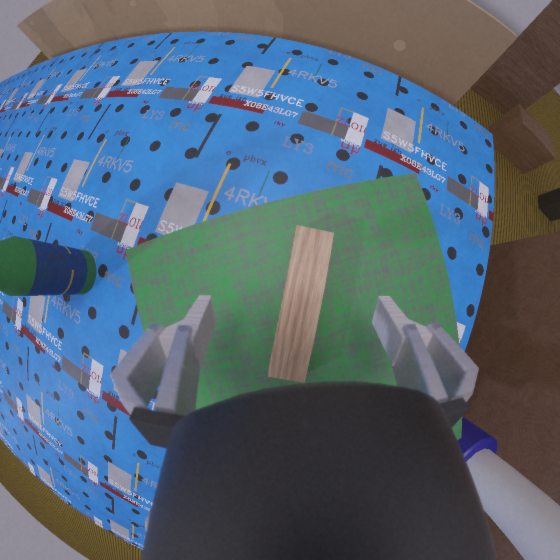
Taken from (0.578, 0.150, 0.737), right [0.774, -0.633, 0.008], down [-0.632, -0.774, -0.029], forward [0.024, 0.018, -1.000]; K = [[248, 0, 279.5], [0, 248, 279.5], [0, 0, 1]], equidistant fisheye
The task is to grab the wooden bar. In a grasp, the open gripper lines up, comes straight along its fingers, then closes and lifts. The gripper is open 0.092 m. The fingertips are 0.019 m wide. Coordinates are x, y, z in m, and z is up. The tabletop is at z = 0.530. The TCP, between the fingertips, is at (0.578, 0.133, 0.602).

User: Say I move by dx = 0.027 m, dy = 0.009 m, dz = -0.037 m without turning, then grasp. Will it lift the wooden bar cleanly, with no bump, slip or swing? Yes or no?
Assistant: No

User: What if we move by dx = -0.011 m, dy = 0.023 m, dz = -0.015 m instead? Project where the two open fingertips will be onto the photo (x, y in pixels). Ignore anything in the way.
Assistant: (184, 289) and (330, 290)

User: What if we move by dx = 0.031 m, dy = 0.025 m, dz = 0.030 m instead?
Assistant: (214, 227) and (410, 232)

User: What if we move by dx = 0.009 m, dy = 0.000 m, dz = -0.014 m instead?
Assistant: (230, 298) and (376, 298)
